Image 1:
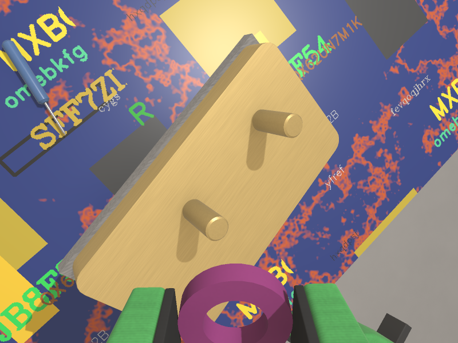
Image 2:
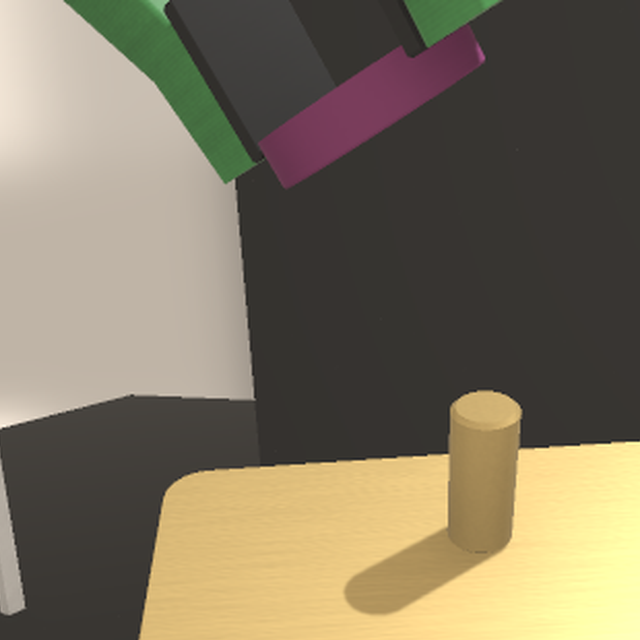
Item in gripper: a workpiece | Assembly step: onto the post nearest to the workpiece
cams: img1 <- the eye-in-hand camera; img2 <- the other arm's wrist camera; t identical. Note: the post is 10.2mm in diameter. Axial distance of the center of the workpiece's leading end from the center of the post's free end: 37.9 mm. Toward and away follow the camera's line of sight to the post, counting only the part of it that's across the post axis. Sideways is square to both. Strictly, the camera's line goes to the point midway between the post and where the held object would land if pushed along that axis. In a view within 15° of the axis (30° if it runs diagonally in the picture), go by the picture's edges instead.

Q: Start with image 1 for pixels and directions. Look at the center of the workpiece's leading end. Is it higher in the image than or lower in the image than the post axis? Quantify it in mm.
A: lower, 14.3 mm

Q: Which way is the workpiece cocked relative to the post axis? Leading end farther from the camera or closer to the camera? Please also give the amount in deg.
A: farther, 13 degrees

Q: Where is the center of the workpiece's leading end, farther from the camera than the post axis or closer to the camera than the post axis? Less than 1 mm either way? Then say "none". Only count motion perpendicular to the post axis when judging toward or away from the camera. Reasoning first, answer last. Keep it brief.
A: Image 1: leading end at [234, 305], post at [218, 229]
Image 2: leading end at [382, 126], post at [485, 406]
Let g be the gap along the axis, d the offset away from image 1's camera, and s the offset downward in image 1
s ≈ 14.3 mm
In image 1 it looks 16.3 mm out along the axis: 0.61 g + 0.79 d - 0.07 s = 16.3
In image 2 it looks 35.5 mm out along the axis: 0.85 g - 0.52 d - 0.04 s = 35.5
Solving: g = 37.9 mm, d = -7.4 mm
Answer: closer
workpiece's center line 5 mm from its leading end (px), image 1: [235, 320]
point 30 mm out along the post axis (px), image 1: [263, 265]
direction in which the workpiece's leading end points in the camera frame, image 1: [0.00, -0.41, 0.91]
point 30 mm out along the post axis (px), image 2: [495, 203]
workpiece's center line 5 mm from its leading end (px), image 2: [363, 90]
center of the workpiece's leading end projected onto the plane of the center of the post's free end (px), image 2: [388, 382]
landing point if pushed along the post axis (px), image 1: [181, 247]

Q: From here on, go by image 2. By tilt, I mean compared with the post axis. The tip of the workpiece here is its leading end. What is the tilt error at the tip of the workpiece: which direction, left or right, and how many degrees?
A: Right, 29°

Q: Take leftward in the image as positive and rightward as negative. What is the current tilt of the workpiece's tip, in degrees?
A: -29°

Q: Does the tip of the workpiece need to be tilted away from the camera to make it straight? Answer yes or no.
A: yes

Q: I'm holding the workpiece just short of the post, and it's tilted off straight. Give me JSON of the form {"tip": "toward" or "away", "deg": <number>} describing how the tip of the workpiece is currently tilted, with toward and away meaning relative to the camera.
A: {"tip": "toward", "deg": 13}
